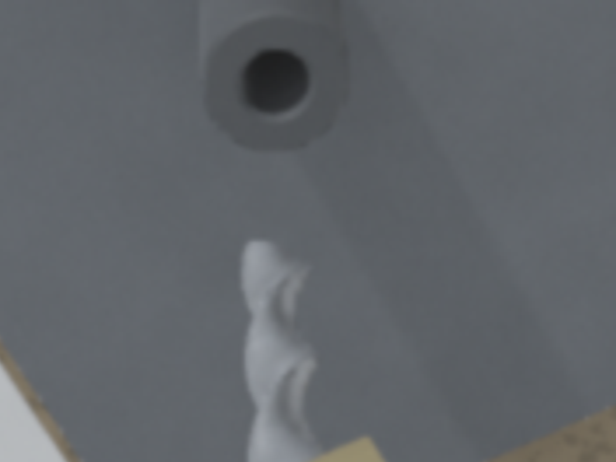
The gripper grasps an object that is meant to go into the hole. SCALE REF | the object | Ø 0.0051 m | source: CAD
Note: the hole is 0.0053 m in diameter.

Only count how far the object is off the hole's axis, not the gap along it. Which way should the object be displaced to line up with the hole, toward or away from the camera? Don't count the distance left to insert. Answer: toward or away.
toward
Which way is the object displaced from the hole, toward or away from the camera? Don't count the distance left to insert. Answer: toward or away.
away
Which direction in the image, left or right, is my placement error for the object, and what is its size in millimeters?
Left, 1 mm
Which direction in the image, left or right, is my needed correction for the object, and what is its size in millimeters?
Right, 1 mm
